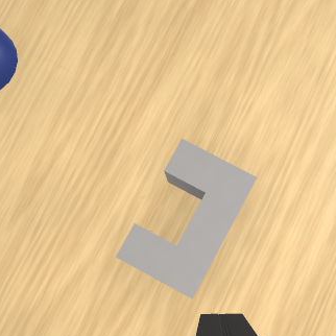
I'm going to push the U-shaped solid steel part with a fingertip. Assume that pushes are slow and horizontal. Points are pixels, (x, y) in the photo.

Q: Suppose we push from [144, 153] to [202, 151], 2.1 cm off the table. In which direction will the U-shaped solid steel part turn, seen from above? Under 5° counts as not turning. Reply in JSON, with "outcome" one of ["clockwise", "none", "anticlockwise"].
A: {"outcome": "clockwise"}
